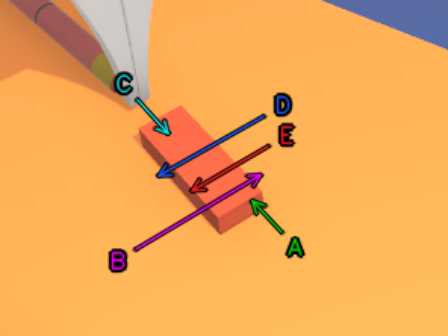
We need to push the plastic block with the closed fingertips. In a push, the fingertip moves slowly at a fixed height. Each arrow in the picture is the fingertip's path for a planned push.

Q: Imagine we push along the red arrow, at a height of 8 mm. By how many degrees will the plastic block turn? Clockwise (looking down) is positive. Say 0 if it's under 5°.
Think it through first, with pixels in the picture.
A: The push goes from [268, 145] to [192, 190].
In the picture, it goes mostly left.
The center of mass is at [200, 167].
The push's line passes below the center of mass.
Pushing left, below the center of mass, turns it clockwise.
Answer: 41
